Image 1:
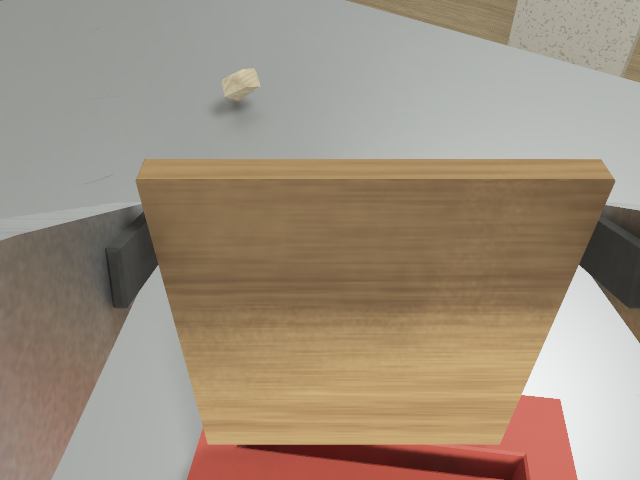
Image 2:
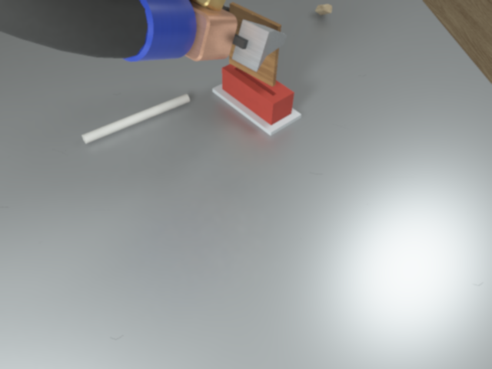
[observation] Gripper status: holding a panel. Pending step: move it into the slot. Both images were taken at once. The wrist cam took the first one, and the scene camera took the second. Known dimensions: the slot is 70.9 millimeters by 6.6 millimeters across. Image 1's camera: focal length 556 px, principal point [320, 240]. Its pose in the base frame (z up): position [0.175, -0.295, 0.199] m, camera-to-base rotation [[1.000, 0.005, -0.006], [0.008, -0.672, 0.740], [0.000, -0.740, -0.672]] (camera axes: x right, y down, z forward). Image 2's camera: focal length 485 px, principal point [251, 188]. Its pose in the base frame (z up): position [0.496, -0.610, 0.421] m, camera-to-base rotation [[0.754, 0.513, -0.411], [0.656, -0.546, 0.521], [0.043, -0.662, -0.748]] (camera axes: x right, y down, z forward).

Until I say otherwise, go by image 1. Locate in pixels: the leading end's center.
[353, 433]
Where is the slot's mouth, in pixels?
[379, 450]
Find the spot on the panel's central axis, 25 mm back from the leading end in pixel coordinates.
[357, 374]
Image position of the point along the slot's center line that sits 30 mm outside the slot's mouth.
[389, 381]
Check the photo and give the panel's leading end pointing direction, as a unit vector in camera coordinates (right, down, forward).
[0.00, 0.74, 0.67]
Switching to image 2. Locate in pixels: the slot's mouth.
[254, 80]
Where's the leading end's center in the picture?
[251, 73]
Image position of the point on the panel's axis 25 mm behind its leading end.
[252, 55]
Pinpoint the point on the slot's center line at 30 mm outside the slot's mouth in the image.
[256, 58]
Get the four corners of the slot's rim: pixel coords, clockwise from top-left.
[233, 67], [237, 65], [277, 93], [273, 95]
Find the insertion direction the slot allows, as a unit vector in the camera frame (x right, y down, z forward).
[-0.04, 0.66, 0.75]
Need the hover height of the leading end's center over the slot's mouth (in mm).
5 mm
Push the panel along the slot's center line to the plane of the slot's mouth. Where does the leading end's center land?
[251, 77]
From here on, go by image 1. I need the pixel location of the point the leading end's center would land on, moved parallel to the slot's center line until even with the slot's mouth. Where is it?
[352, 444]
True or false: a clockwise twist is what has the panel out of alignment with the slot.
False
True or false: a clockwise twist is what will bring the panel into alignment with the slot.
True
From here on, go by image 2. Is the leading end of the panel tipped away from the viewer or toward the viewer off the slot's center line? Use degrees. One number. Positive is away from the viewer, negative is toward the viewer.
0
